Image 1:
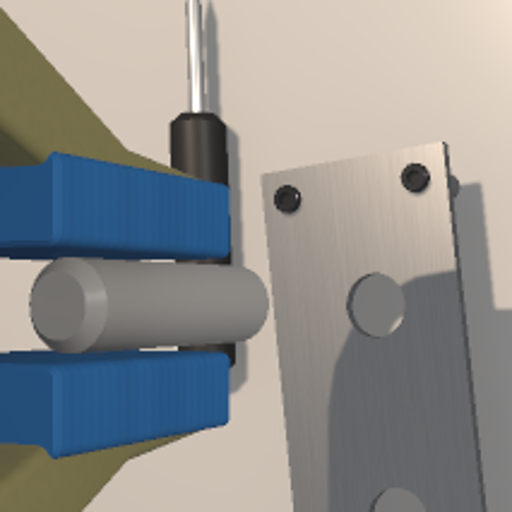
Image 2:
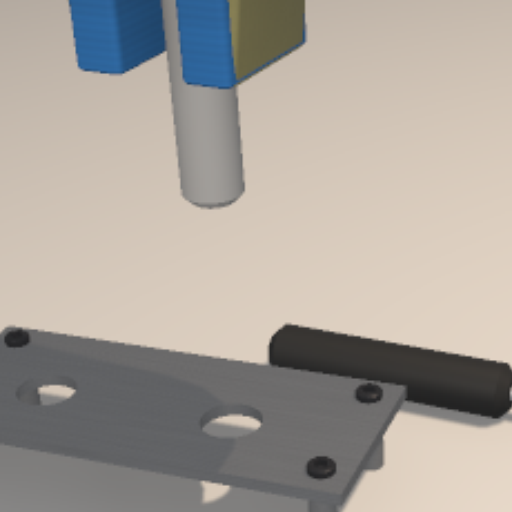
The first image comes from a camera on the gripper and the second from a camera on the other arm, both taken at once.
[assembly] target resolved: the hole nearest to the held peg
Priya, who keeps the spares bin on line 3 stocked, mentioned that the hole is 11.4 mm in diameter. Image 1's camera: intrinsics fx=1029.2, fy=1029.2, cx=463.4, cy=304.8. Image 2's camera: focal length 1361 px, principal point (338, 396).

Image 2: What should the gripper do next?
It's lined up and straight, so push it straight in.
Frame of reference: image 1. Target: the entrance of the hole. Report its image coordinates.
(375, 305)
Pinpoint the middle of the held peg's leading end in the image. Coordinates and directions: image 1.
(242, 303)
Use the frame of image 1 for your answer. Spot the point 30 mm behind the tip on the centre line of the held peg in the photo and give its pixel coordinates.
(93, 305)
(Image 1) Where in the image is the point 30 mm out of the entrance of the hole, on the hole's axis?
(289, 305)
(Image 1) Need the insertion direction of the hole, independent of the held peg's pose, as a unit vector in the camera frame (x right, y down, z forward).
[0.34, 0.00, 0.94]
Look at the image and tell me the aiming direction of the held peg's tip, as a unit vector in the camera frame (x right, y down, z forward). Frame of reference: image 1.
[0.34, -0.01, 0.94]
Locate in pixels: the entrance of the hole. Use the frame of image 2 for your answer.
(231, 420)
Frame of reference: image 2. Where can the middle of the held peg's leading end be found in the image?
(214, 199)
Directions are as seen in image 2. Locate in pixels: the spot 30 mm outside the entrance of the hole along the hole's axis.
(218, 270)
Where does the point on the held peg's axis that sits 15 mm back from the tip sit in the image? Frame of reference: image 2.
(205, 111)
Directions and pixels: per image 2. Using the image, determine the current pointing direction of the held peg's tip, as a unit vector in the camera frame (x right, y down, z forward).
[0.04, 0.86, 0.51]
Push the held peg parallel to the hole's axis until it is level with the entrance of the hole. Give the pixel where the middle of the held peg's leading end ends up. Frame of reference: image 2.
(232, 420)
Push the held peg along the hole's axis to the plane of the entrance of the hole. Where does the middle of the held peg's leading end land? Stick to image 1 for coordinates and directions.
(374, 304)
